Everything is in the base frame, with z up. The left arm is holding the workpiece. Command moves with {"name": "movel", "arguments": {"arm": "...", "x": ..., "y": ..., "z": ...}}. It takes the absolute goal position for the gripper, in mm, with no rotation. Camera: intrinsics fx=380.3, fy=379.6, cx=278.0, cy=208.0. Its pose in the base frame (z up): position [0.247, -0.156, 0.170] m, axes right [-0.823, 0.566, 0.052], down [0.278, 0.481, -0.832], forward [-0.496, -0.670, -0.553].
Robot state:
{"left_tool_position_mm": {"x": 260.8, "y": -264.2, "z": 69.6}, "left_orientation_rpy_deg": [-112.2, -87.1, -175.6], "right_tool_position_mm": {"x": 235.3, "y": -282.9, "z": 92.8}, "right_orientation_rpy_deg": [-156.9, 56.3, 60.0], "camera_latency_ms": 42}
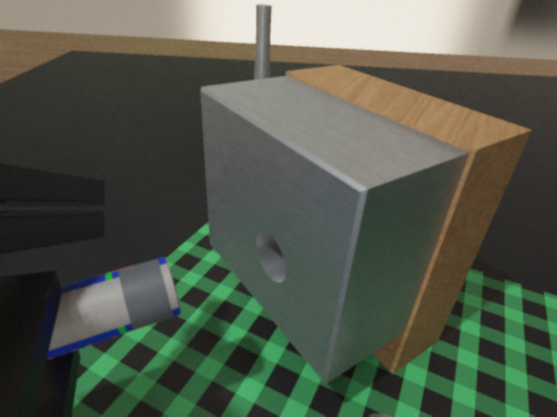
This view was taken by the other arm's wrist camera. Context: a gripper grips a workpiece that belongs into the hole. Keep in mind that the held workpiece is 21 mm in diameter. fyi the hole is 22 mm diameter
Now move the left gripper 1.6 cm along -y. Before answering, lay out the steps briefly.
Now at {"x": 260.8, "y": -264.2, "z": 69.6}
Move by {"x": 0.0, "y": -16.0, "z": 0.0}
x: 260.8 + 0.0 = 260.8
y: -264.2 - 16.0 = -280.2
z: 69.6 + 0.0 = 69.6
=> {"name": "movel", "arguments": {"arm": "left", "x": 260.8, "y": -280.2, "z": 69.6}}
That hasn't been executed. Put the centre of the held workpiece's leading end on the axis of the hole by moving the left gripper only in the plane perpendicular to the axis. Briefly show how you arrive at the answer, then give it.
Now at {"x": 260.8, "y": -264.2, "z": 69.6}
Move by {"x": 0.0, "y": 0.3, "z": -5.4}
x: 260.8 + 0.0 = 260.8
y: -264.2 + 0.3 = -263.9
z: 69.6 - 5.4 = 64.2
=> {"name": "movel", "arguments": {"arm": "left", "x": 260.8, "y": -263.9, "z": 64.2}}
